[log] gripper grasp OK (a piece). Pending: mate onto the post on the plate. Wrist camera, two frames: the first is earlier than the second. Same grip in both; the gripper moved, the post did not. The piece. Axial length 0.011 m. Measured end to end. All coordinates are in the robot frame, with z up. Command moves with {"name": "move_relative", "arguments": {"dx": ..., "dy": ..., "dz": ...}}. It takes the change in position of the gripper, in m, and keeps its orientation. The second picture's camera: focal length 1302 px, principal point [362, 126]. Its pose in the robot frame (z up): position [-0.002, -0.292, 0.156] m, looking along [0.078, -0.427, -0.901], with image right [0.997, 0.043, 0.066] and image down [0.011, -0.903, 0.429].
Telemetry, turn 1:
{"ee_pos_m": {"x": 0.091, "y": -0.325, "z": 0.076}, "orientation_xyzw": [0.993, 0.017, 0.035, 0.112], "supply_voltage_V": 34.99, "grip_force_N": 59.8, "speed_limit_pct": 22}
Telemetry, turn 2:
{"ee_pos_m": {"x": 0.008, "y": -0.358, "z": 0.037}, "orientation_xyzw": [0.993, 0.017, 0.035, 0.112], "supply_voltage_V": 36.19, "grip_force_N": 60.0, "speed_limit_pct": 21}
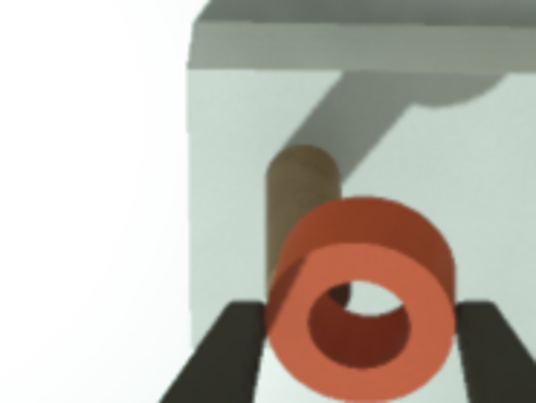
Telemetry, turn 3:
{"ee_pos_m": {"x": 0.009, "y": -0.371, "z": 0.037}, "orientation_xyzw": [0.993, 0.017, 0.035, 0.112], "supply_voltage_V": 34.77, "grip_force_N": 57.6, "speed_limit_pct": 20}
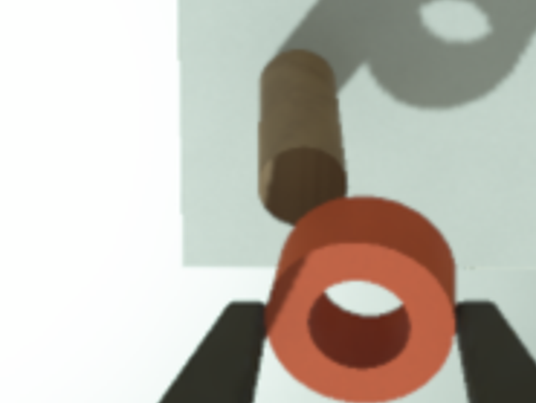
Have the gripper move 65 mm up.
{"name": "move_relative", "arguments": {"dx": 0.000, "dy": 0.000, "dz": 0.065}}

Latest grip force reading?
57.6 N
